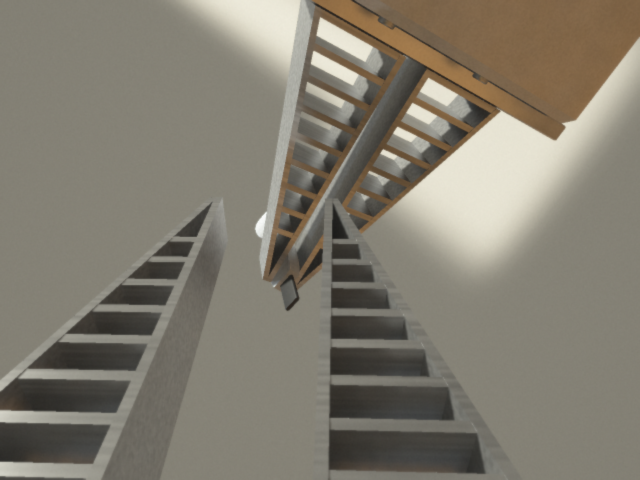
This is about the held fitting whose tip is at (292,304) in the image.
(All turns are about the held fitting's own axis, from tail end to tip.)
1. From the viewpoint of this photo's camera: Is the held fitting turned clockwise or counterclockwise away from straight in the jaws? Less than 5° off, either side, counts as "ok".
clockwise

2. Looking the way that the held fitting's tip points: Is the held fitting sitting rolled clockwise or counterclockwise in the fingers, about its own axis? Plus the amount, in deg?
13° counterclockwise

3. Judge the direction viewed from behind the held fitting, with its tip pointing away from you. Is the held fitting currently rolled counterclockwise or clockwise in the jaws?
counterclockwise
